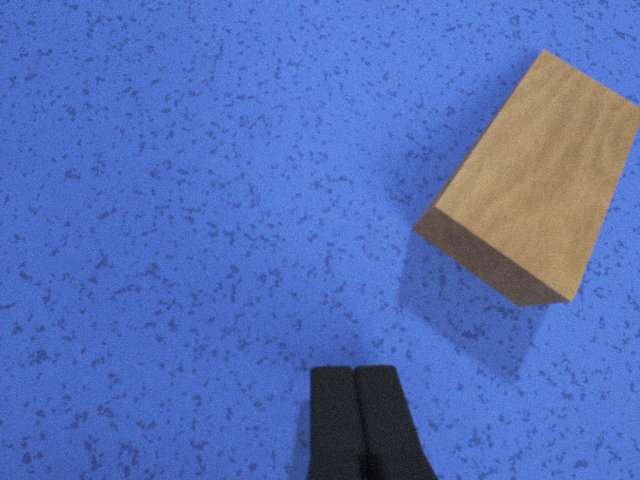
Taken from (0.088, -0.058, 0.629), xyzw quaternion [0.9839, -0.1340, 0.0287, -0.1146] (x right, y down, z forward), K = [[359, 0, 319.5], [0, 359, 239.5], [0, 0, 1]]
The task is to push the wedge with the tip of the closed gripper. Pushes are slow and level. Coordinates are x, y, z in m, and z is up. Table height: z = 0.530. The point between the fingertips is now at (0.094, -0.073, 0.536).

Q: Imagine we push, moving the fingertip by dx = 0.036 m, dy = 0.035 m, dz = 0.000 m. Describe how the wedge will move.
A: It slides, and turns clockwise by about 10° (seen from above).

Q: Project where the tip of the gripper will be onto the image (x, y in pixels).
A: (441, 212)

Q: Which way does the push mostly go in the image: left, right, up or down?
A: up

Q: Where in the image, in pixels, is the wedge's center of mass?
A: (527, 183)

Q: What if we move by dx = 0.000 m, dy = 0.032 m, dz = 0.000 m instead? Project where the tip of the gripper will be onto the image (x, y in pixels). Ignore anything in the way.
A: (317, 256)

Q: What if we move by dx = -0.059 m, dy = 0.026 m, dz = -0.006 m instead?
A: (103, 342)
